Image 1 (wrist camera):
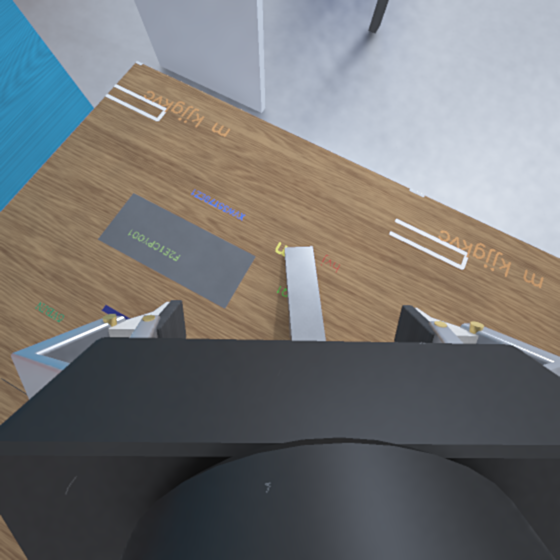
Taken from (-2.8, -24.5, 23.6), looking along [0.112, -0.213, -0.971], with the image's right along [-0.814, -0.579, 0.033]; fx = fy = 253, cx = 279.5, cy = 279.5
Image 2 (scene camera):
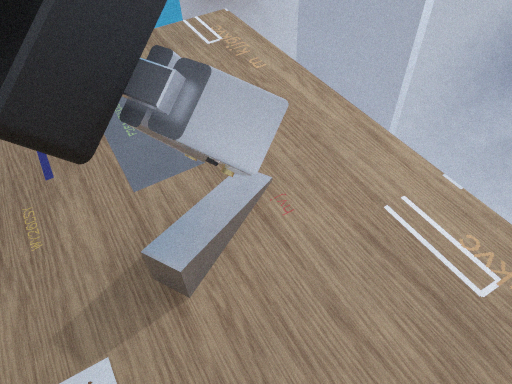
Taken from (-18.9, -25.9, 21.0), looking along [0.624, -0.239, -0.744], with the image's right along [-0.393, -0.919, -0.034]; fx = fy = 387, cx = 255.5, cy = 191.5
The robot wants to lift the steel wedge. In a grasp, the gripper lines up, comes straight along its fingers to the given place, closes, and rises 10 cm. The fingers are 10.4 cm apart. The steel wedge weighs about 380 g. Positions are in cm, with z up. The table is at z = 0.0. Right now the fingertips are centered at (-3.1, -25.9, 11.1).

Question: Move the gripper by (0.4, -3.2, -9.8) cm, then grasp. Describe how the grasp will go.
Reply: It's held firmly, and lifts cleanly.

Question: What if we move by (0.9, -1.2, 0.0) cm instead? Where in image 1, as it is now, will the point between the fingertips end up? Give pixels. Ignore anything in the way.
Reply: (292, 291)

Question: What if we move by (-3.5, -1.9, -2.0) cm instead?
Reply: (358, 331)

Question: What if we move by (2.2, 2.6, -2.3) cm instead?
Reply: (230, 340)

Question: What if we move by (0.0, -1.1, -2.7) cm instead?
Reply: (298, 310)

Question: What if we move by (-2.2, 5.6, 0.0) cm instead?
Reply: (259, 457)

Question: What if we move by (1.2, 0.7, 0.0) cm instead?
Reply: (264, 317)

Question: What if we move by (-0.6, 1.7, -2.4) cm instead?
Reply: (280, 355)

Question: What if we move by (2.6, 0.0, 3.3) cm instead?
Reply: (241, 273)
